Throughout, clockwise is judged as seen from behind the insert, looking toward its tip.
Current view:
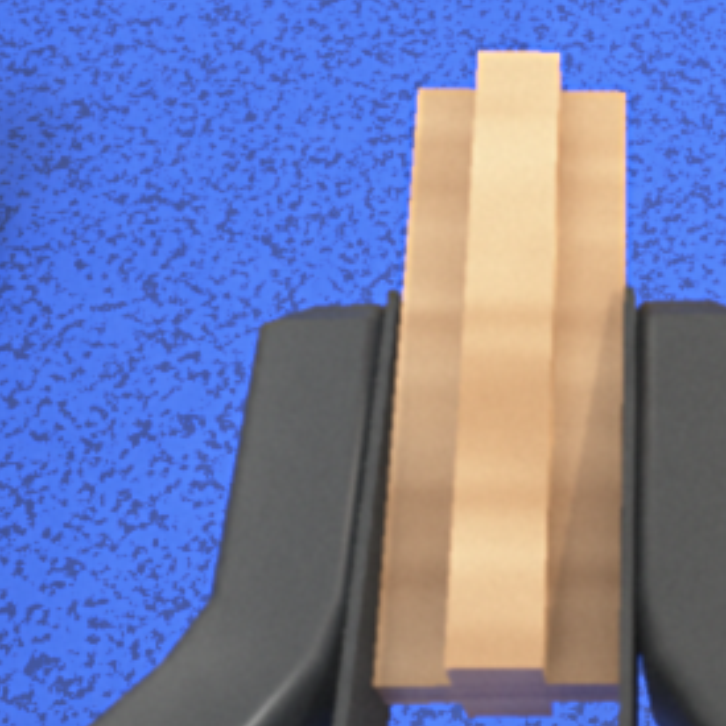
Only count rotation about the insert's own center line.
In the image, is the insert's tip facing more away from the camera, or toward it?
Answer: away
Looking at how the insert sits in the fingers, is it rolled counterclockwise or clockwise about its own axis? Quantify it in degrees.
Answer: clockwise, 3°
